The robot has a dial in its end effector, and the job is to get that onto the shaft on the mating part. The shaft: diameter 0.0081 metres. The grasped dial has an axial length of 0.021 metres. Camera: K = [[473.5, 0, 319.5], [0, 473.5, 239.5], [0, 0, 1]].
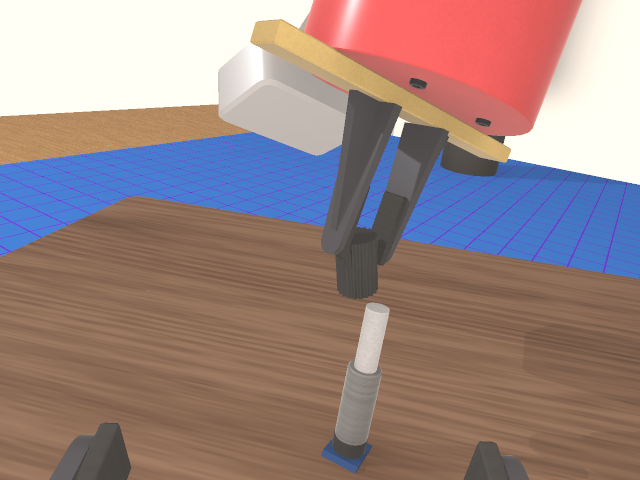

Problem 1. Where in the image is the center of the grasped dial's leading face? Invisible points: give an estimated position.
(357, 288)

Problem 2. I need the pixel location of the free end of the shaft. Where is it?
(377, 307)

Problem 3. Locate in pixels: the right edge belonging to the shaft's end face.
(389, 310)

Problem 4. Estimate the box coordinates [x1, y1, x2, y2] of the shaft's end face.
[366, 302, 389, 313]

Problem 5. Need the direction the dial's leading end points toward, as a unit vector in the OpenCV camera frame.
[0.06, 0.90, 0.42]

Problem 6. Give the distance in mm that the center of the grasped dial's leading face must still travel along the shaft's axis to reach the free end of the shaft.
2.1 mm

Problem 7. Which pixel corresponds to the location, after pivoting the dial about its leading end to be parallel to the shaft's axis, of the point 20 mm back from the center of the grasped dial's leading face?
(367, 235)

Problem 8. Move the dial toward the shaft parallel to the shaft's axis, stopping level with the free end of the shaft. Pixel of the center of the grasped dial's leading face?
(356, 293)

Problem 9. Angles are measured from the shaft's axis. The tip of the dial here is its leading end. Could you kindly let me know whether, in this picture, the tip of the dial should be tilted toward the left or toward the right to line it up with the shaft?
The tip should be tilted toward the left.

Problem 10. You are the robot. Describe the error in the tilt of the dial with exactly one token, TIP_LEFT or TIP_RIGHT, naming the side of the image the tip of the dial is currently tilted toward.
TIP_RIGHT

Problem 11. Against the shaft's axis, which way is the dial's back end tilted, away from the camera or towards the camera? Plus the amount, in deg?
towards, 12°

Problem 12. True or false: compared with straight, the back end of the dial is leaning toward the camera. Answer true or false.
true

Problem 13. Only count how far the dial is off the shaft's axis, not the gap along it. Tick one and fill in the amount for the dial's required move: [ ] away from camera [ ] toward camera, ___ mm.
Toward camera, 8.4 mm

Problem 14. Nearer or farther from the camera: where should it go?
nearer

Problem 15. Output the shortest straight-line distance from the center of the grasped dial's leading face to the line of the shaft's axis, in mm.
11.8 mm
